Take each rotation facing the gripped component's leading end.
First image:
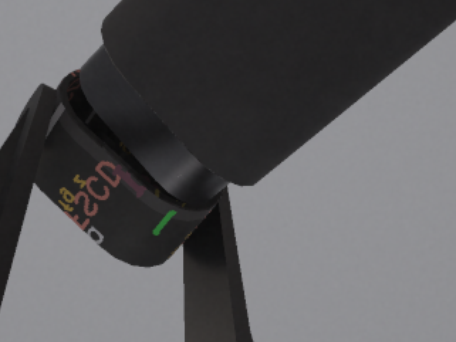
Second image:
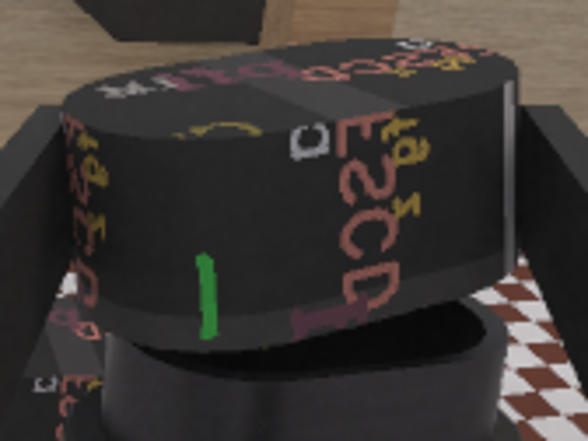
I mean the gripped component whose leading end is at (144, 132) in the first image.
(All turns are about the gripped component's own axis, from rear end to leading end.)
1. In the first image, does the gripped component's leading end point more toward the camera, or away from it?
toward
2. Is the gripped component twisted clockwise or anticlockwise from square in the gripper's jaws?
clockwise
